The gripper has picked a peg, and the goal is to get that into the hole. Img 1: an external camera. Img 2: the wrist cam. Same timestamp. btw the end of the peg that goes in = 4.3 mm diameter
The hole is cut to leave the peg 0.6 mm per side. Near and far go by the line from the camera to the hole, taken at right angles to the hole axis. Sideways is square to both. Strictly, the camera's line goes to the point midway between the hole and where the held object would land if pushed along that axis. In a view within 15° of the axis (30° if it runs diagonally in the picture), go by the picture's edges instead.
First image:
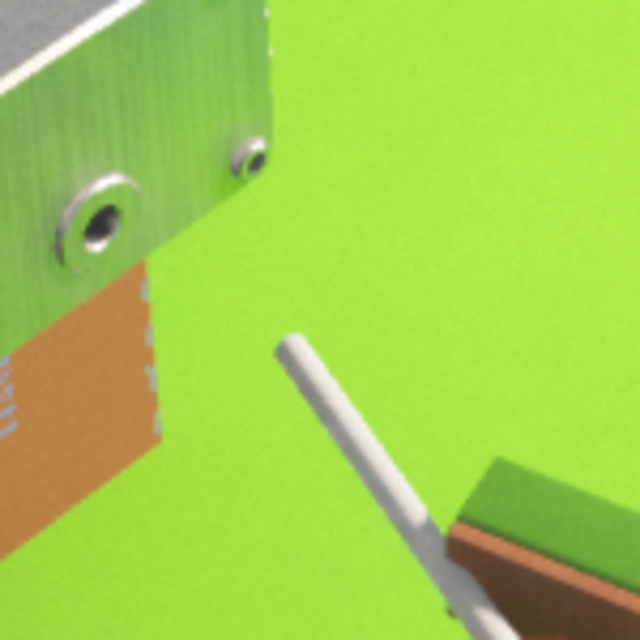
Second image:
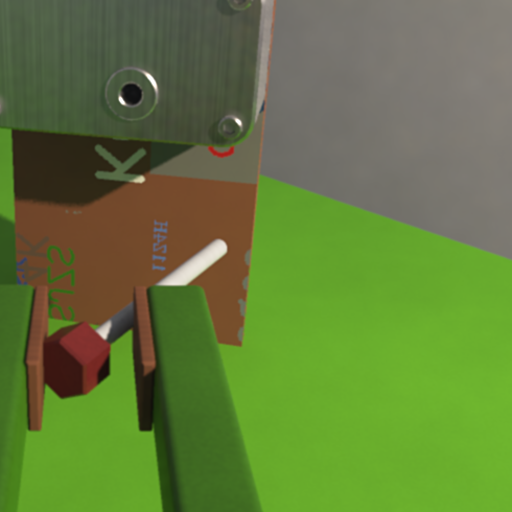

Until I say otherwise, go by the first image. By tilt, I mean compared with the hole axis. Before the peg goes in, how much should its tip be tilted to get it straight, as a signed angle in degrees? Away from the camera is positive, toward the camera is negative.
-10°
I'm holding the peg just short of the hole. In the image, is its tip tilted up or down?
Up
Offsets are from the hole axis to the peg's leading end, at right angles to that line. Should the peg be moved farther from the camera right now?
No
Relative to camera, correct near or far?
Near
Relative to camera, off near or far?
Far
